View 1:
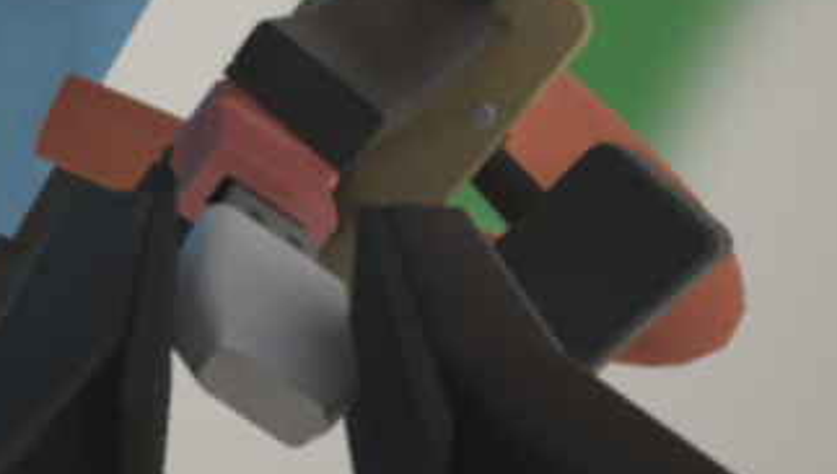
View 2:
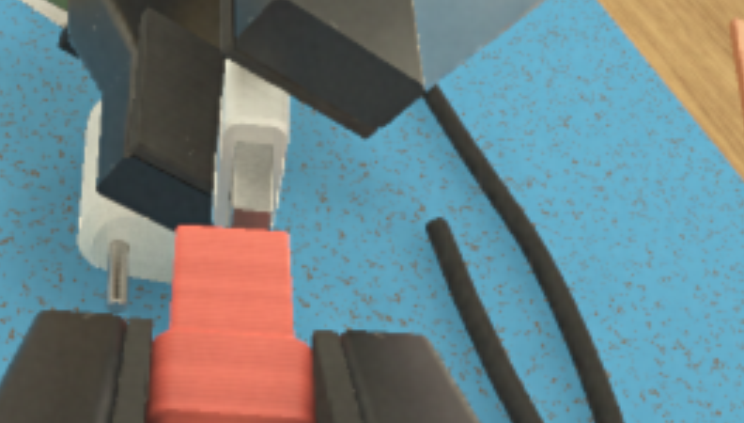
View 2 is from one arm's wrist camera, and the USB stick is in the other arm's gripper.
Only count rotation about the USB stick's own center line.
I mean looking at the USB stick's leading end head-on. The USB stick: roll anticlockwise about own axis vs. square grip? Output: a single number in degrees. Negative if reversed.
32.0

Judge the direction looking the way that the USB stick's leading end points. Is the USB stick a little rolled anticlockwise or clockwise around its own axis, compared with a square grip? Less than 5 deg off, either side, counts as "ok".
clockwise

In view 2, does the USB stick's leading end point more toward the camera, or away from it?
toward

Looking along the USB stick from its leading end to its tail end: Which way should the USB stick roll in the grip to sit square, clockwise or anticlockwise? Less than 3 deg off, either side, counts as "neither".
clockwise
